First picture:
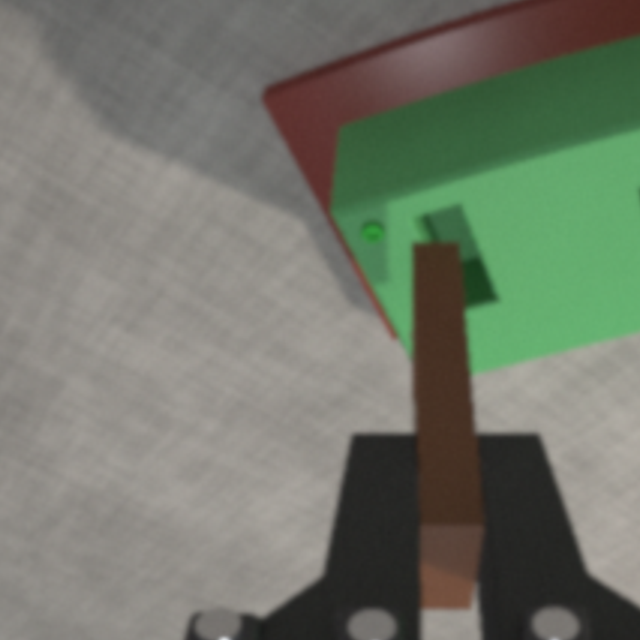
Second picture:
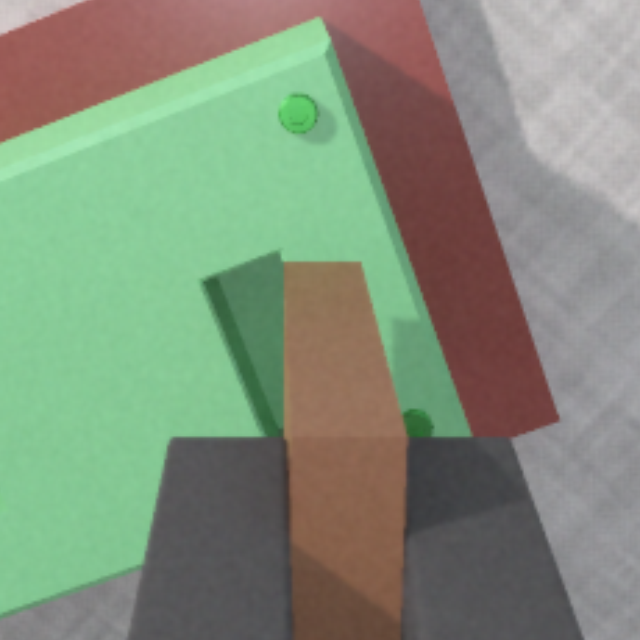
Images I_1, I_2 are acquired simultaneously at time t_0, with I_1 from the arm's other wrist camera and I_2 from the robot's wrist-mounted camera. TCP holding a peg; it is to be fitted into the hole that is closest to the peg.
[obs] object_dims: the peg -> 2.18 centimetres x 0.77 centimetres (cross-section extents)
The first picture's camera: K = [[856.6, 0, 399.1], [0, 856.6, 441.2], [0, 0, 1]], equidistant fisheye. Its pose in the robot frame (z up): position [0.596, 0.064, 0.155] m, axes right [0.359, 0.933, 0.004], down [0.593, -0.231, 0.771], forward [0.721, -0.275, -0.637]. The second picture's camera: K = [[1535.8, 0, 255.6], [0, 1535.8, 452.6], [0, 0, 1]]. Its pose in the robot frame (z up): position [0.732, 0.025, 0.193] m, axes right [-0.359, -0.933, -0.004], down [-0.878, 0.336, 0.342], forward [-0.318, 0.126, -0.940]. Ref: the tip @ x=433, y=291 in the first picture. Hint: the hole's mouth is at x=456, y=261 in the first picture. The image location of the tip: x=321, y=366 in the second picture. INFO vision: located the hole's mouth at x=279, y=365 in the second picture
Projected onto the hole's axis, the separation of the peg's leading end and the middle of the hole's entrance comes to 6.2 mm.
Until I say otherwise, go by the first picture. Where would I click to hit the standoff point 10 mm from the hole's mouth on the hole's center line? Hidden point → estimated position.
x=459, y=298

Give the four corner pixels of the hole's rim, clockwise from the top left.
x=410, y=219, x=459, y=204, x=498, y=300, x=454, y=312

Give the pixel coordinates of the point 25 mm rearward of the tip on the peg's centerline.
x=439, y=400

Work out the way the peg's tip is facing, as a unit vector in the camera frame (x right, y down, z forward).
[-0.01, -0.78, 0.63]

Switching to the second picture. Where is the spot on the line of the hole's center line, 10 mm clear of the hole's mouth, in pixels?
x=280, y=394

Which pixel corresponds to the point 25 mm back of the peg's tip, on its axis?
x=330, y=446

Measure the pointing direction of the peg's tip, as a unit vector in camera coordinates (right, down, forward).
[0.01, -0.33, 0.94]

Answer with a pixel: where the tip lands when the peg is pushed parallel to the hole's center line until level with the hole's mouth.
x=319, y=349

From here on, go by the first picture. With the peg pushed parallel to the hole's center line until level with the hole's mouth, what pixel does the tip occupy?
x=432, y=269

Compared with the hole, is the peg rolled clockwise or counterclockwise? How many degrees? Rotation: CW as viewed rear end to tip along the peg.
21 degrees clockwise

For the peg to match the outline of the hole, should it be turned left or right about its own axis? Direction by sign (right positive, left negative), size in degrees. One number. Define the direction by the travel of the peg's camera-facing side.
-21

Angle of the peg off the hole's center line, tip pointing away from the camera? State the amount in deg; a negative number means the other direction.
-1

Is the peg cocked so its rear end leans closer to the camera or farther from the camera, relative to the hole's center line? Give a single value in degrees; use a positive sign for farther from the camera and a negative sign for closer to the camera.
1

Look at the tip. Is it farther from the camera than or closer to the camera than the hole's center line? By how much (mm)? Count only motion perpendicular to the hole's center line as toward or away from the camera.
1.4 mm farther

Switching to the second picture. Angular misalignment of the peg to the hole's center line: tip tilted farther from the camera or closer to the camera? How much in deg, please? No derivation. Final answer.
1 degree farther

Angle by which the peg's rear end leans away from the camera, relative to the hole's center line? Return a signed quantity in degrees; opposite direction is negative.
-1
